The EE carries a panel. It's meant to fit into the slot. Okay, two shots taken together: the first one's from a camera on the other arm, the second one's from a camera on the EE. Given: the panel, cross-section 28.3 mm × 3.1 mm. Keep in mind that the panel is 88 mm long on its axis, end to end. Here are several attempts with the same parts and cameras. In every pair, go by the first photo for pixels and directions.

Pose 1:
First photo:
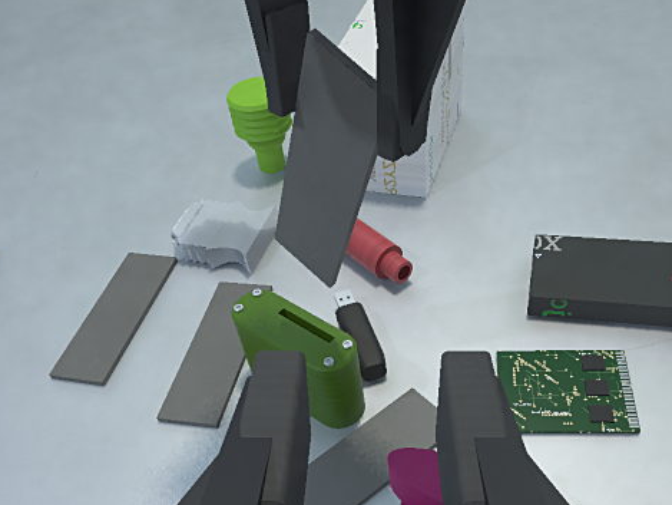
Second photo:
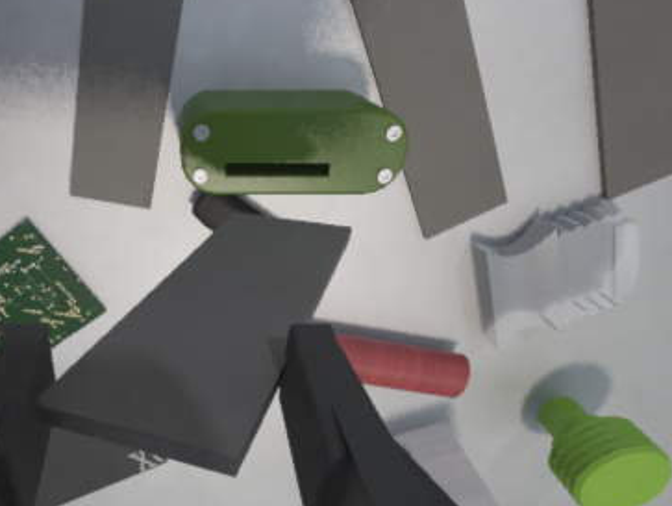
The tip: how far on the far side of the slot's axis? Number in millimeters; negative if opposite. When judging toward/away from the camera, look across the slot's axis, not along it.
3
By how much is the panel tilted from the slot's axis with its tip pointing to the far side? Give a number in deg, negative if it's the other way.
18
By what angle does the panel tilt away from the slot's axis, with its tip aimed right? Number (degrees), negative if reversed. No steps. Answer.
-14
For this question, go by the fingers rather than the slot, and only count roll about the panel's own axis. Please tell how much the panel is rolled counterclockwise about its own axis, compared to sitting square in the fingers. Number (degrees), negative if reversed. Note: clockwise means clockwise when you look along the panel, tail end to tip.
0
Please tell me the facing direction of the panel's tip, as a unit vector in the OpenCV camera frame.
[-0.23, 0.35, 0.91]

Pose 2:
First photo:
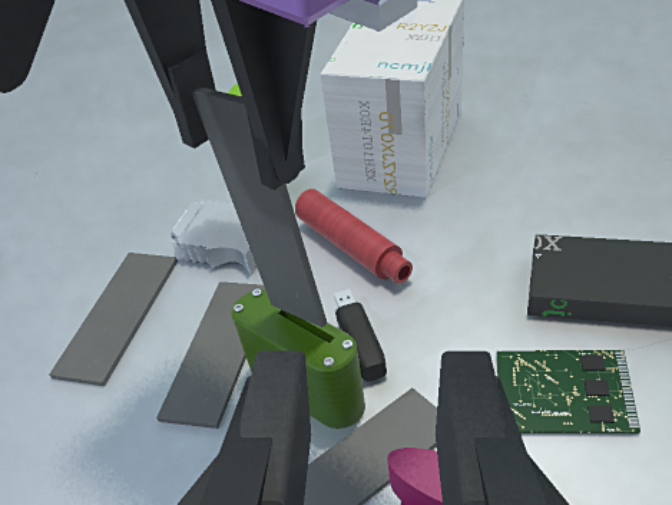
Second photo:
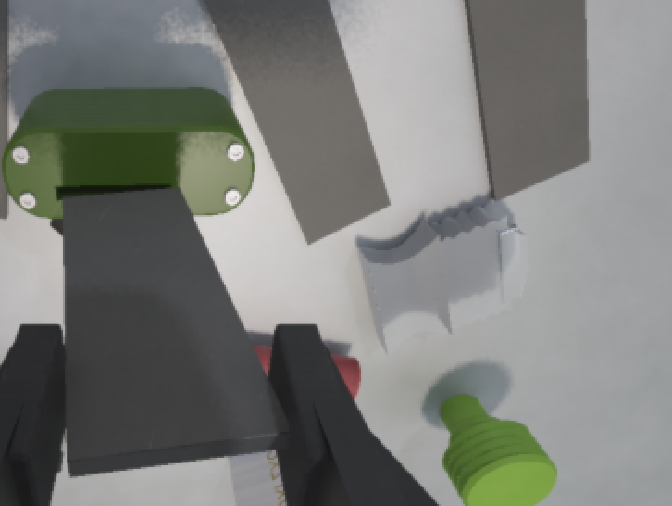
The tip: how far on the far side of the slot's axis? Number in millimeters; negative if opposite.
1
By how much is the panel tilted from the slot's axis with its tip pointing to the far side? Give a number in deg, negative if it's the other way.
-4
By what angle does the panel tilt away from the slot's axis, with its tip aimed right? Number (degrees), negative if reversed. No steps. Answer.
4
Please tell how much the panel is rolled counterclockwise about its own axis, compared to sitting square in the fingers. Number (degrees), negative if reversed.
2
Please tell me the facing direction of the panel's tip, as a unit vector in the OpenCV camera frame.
[0.17, 0.62, 0.77]

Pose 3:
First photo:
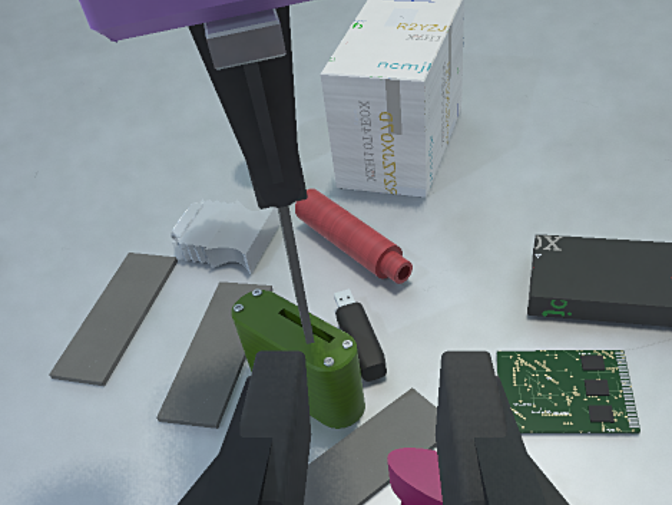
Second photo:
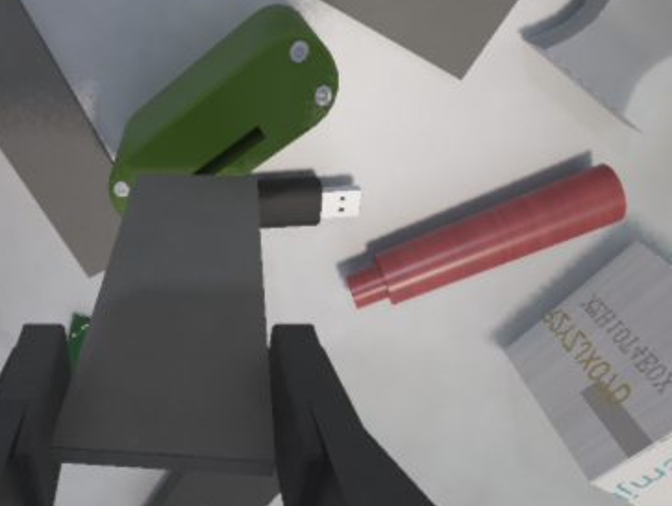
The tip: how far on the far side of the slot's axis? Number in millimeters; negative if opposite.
-4
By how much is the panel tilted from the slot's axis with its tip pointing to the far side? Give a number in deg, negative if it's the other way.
3
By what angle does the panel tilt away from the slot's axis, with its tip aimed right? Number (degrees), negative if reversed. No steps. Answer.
-1
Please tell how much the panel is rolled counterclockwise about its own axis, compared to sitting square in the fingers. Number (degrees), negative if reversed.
0
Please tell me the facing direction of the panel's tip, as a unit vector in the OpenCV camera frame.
[0.05, 0.55, 0.83]

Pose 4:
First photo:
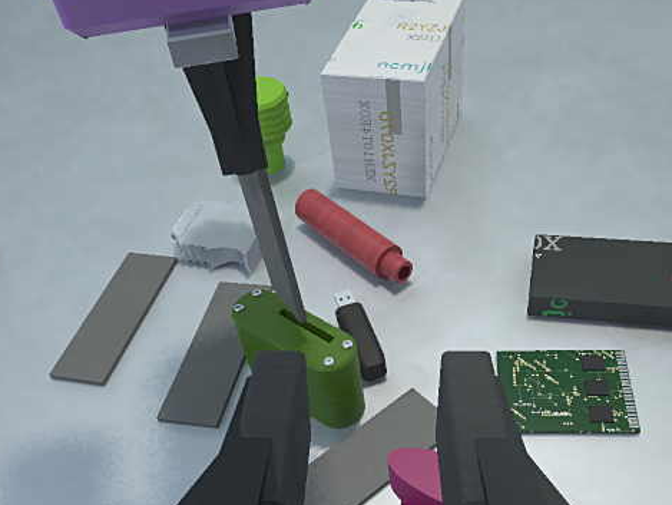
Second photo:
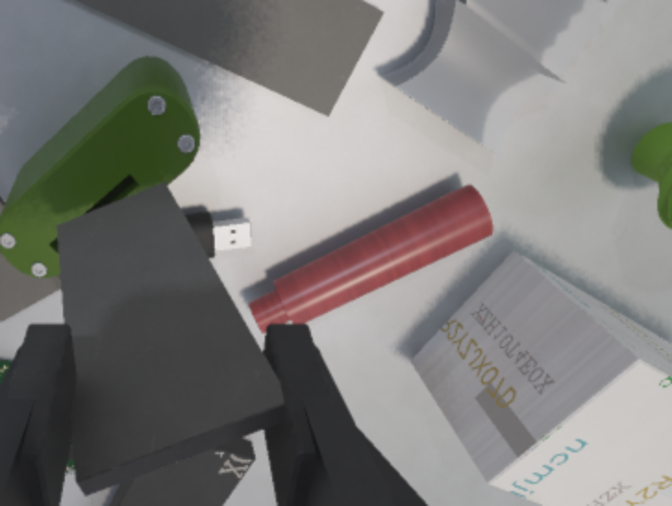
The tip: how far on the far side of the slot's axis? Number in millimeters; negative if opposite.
6
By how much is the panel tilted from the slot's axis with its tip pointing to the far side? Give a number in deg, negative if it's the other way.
-7
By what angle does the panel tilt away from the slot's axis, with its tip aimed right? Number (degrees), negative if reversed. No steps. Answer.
2
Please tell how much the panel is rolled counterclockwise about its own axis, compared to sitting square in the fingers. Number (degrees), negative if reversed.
19
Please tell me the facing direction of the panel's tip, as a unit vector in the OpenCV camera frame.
[0.15, 0.67, 0.73]

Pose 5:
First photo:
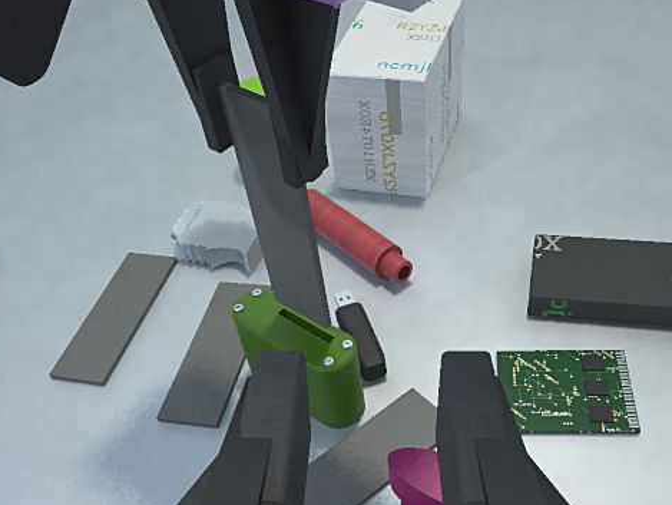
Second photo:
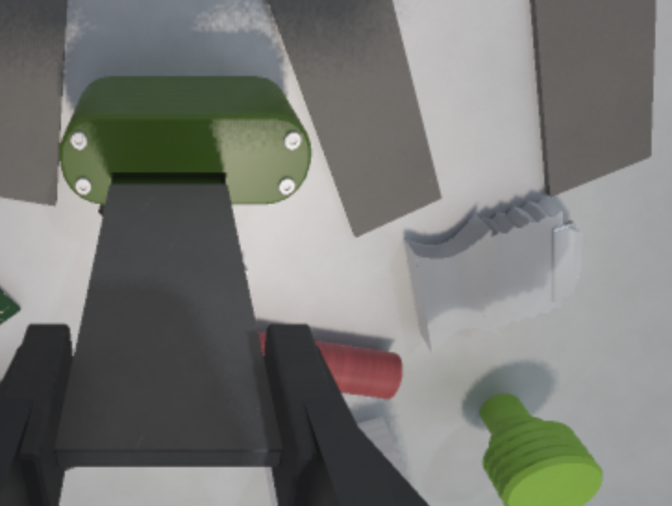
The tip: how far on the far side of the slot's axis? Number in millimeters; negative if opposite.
0
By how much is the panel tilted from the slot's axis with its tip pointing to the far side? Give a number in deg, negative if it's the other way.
0
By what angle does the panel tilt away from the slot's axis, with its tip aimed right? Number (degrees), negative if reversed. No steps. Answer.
0
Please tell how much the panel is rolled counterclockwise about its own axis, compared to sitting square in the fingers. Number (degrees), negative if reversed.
0
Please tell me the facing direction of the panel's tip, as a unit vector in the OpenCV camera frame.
[0.08, 0.58, 0.81]
